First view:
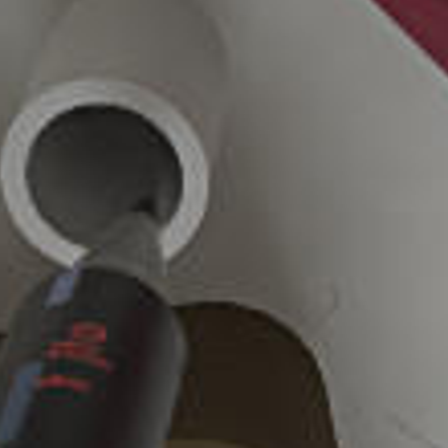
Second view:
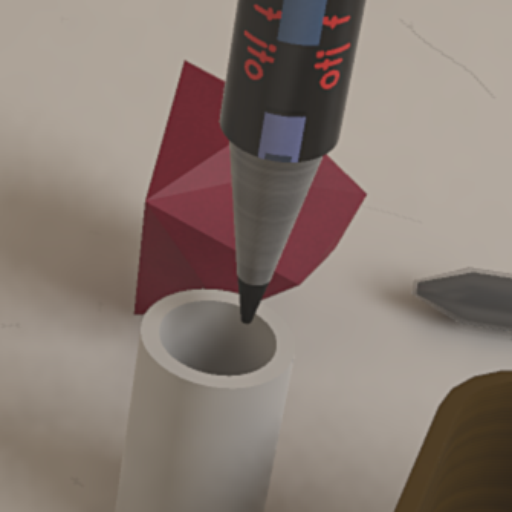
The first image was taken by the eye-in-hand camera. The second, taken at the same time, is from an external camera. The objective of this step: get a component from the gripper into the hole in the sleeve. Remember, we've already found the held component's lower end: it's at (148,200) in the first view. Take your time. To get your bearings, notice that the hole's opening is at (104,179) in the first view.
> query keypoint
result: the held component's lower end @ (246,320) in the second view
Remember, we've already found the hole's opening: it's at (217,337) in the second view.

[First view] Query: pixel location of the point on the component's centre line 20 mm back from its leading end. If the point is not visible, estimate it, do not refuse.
(120,280)
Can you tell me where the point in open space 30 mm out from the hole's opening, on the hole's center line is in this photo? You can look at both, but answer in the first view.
(67,297)
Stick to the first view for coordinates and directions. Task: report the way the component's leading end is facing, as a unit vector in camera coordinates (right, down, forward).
[0.04, -0.52, 0.86]
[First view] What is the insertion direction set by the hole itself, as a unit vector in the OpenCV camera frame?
[0.00, -0.51, 0.86]
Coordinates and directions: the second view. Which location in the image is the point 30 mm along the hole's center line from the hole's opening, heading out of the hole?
(246,164)
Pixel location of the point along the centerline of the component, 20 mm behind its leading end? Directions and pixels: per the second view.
(265,210)
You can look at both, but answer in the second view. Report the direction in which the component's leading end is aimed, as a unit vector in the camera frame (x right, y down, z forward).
[-0.04, 0.79, 0.61]
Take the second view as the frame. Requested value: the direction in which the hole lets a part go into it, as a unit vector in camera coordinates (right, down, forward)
[-0.05, 0.82, 0.57]
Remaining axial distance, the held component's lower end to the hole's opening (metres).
0.0012 m
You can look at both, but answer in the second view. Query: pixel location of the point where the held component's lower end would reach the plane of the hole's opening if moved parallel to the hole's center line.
(245,326)
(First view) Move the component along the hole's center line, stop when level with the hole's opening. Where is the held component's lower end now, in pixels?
(149,196)
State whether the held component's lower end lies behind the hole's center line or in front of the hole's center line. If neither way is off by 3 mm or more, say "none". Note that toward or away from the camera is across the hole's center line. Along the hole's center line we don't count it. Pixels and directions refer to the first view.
none
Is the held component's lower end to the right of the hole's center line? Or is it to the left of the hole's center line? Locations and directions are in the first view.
right
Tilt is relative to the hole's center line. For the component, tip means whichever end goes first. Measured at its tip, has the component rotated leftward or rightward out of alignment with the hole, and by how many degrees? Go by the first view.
Rightward, 1.9°
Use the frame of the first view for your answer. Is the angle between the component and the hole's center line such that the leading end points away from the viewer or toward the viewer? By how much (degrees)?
1.3° toward
